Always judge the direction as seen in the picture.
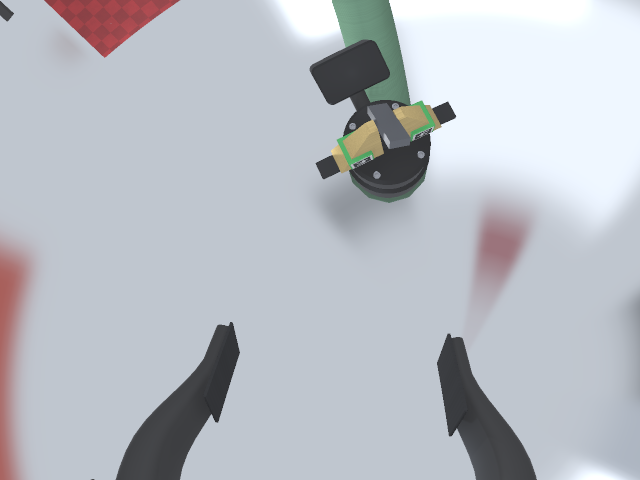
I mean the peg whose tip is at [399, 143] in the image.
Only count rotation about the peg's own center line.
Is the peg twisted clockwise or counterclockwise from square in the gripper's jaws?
Clockwise
